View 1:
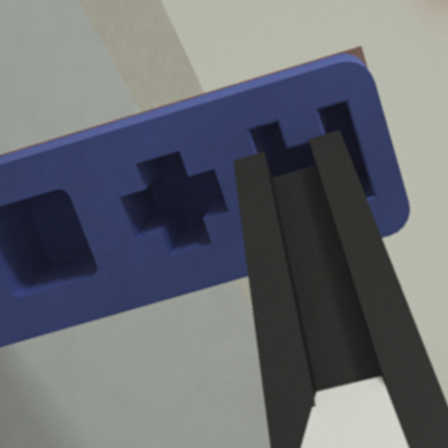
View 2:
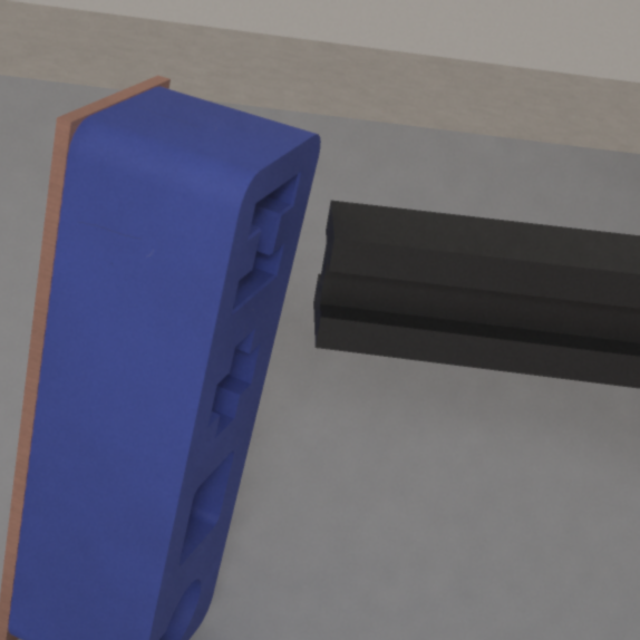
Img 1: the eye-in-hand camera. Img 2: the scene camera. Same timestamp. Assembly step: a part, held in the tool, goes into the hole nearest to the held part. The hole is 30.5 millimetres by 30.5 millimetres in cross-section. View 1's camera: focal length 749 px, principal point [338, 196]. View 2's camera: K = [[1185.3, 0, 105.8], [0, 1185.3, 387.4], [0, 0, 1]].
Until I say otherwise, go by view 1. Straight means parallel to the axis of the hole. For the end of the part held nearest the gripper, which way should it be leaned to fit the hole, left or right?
left
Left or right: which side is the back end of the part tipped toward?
Right
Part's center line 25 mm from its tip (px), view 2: [418, 283]
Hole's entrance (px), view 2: [266, 242]
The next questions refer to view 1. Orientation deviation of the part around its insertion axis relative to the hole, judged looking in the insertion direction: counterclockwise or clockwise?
clockwise
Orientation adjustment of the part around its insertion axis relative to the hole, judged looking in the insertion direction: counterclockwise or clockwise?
counterclockwise
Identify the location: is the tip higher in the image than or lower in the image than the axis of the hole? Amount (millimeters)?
4.4 mm lower
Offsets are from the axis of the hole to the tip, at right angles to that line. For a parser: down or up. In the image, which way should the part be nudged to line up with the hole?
up
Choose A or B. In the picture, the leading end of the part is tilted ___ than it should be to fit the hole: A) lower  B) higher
B
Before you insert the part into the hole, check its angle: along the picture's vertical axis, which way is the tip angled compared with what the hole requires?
Up
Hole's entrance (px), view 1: [312, 163]
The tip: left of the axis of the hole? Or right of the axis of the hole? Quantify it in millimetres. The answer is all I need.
3.3 mm left
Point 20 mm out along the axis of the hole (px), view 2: [337, 266]
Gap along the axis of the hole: 15.9 mm
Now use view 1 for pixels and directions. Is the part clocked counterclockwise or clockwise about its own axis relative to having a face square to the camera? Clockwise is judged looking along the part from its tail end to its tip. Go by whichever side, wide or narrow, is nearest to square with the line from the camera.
Counterclockwise
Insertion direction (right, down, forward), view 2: [-0.86, -0.36, 0.36]
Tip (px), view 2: [323, 272]
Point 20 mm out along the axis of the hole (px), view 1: [310, 177]
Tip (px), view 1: [299, 189]
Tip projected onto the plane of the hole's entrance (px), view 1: [301, 177]
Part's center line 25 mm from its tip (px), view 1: [313, 240]
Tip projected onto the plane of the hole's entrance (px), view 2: [268, 253]
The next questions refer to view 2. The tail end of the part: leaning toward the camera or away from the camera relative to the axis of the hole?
Away
